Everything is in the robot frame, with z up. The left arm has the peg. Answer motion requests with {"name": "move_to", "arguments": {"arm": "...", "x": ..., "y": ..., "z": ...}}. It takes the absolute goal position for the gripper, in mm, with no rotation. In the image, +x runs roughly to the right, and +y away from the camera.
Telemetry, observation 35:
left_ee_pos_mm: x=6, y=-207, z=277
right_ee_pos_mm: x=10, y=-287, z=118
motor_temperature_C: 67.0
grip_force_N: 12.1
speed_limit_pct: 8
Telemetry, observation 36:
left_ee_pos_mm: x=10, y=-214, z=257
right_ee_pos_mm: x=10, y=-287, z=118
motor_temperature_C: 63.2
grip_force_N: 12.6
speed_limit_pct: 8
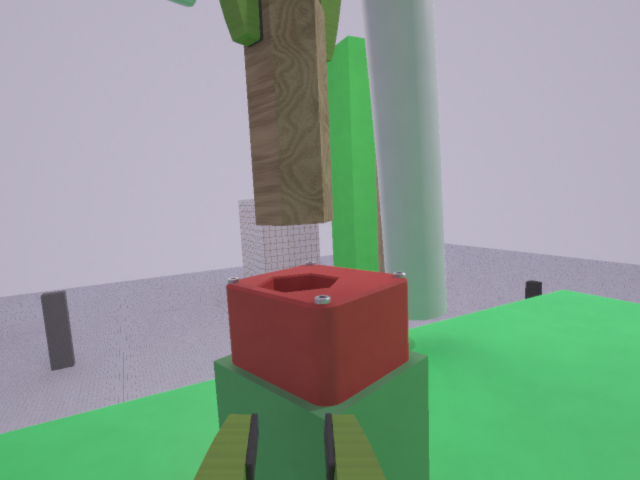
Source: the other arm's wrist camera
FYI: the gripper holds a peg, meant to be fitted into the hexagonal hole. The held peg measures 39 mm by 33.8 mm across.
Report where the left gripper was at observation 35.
x=6, y=-207, z=277
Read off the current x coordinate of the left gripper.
10
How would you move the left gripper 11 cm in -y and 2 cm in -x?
{"name": "move_to", "arguments": {"arm": "left", "x": -10, "y": -324, "z": 257}}
